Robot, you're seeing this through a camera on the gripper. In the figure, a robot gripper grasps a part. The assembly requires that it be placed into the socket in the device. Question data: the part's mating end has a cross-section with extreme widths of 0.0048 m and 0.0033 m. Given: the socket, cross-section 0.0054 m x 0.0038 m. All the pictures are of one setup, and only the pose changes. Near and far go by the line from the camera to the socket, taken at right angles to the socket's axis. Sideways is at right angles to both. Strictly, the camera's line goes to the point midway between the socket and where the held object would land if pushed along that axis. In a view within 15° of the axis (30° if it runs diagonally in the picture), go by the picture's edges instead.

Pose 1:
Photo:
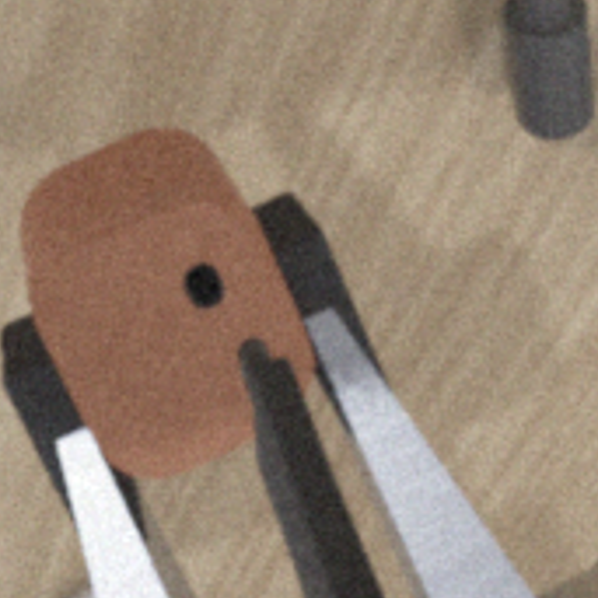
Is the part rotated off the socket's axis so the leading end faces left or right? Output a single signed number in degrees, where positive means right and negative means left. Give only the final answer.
3
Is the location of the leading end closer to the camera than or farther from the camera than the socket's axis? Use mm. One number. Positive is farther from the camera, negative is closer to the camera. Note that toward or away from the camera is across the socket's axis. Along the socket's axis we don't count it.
5.4
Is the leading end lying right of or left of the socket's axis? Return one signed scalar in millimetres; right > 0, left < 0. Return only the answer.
1.6
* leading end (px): (253, 356)
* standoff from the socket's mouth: 10.5 mm

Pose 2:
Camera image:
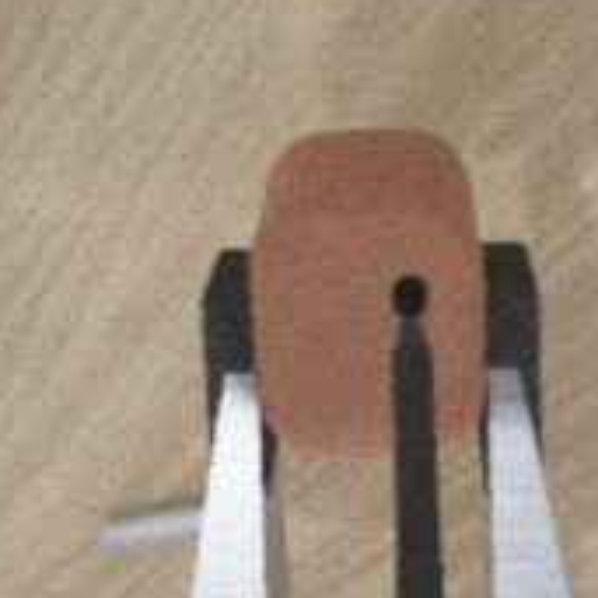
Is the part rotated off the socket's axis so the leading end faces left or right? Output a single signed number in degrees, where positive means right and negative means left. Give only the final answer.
0
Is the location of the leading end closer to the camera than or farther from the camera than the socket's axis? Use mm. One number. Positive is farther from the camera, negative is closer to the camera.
0.0
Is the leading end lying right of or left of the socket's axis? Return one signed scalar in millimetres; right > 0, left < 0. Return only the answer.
0.0
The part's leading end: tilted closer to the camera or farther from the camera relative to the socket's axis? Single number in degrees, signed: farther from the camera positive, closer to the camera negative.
0
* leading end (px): (411, 338)
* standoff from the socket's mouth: 10.4 mm

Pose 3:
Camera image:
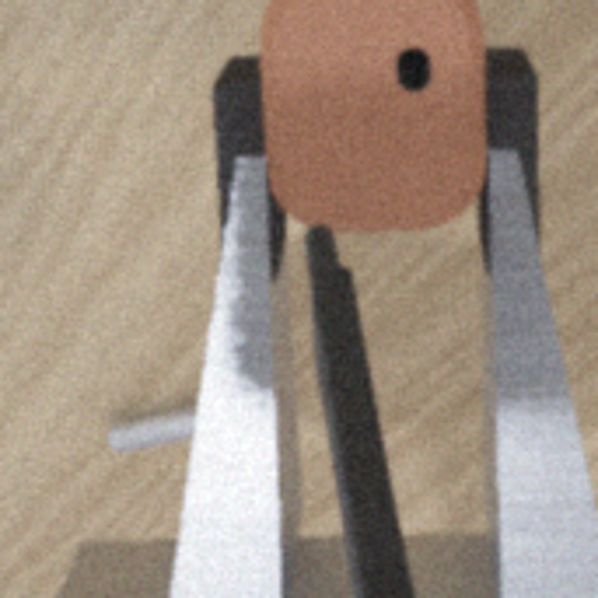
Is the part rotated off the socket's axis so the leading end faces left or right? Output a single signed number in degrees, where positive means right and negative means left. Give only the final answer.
-9
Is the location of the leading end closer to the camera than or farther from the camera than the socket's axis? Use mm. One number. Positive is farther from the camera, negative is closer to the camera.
12.3
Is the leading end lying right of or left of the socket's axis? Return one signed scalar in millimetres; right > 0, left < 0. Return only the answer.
-9.8
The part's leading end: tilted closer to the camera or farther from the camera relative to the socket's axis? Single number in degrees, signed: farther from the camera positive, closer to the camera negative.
-12
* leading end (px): (319, 242)
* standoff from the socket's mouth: 26.1 mm

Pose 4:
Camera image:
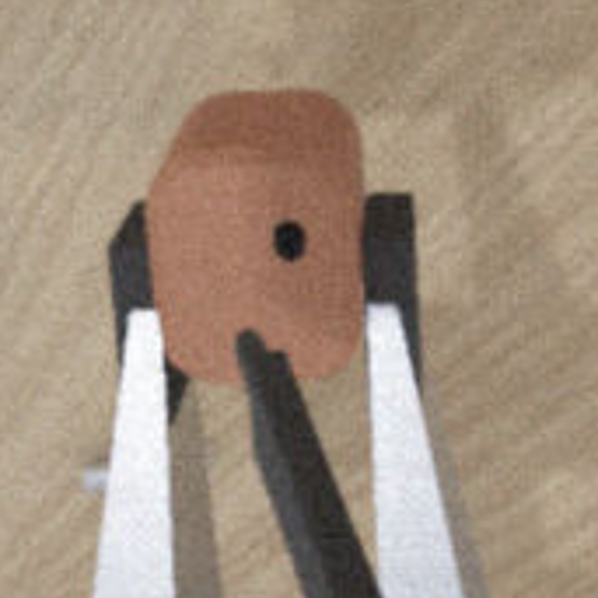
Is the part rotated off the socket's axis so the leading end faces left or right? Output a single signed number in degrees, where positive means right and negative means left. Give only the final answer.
-16
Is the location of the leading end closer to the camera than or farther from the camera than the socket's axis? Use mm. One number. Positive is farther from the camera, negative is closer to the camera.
-0.4
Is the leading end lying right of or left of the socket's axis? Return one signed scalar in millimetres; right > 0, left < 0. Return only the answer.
-1.9
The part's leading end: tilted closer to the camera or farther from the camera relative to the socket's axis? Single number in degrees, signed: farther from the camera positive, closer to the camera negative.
5
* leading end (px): (248, 347)
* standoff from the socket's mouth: 29.8 mm

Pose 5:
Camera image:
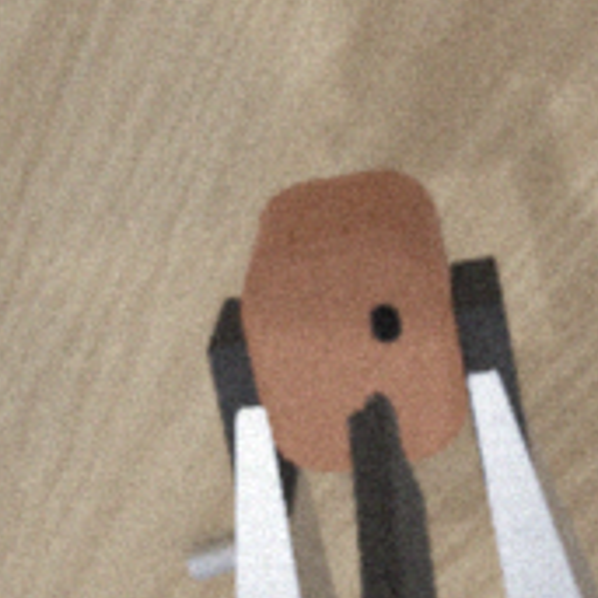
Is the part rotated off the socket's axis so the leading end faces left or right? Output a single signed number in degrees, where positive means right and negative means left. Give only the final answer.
-3
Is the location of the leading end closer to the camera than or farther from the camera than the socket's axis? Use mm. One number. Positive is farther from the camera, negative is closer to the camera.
-3.3
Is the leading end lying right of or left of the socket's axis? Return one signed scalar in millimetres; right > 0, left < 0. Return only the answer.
-0.5
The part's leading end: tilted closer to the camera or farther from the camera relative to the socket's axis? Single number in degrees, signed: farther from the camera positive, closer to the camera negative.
8
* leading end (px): (380, 411)
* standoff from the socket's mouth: 28.5 mm

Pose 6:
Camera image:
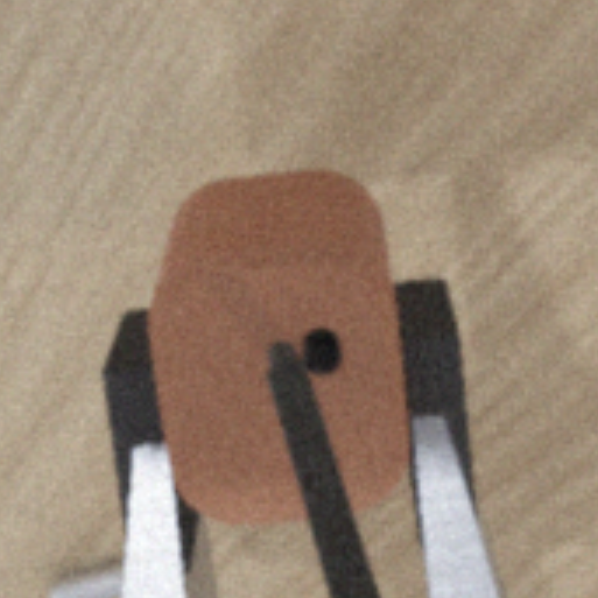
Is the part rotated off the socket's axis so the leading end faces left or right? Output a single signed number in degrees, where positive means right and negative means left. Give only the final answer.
-9
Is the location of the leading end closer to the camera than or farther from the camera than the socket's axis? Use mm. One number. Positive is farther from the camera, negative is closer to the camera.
0.4
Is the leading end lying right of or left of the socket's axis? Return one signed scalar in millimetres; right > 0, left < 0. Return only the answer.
-4.2
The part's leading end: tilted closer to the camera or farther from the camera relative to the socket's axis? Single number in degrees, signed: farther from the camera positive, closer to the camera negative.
2
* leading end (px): (283, 359)
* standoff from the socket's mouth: 0.9 mm

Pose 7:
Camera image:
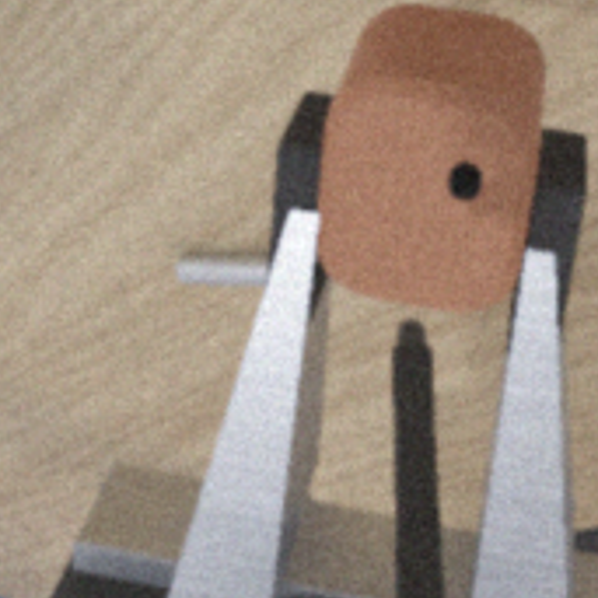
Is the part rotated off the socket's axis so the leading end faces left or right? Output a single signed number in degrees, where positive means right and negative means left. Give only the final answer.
-7
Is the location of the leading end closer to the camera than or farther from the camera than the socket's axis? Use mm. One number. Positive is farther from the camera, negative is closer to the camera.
3.5
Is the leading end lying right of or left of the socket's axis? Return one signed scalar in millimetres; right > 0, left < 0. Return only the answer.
-2.5
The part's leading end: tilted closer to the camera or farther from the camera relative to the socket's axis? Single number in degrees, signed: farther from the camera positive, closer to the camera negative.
11
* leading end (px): (411, 338)
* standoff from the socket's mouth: 29.4 mm

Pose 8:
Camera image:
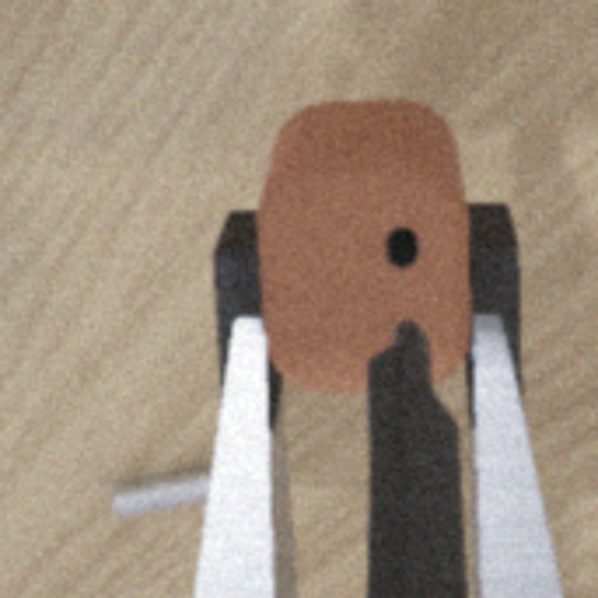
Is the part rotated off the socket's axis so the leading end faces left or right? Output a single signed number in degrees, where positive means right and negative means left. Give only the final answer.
0
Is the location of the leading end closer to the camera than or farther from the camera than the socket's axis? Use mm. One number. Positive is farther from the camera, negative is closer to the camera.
-1.5
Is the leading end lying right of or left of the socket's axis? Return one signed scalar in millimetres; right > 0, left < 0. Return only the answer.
0.8
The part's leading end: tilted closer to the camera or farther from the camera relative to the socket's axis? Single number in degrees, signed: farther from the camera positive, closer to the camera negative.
0
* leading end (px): (411, 338)
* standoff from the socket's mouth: 28.5 mm
